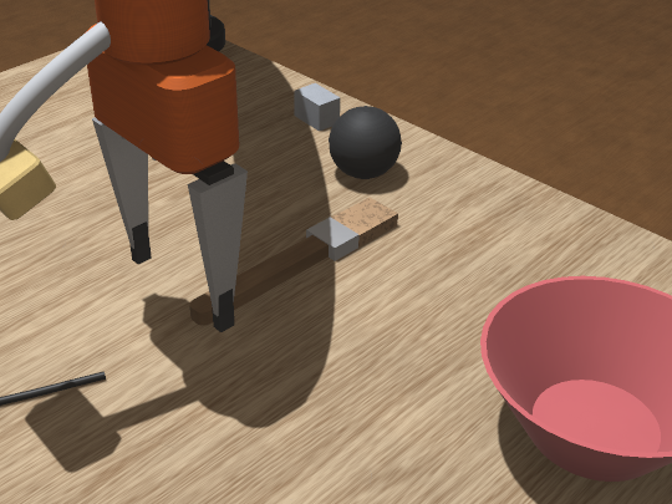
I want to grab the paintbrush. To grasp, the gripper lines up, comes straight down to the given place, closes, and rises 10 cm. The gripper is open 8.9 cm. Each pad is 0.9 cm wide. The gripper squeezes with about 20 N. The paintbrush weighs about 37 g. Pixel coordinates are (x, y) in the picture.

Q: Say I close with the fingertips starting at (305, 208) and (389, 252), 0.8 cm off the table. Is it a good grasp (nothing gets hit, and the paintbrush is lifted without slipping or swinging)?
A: Yes.
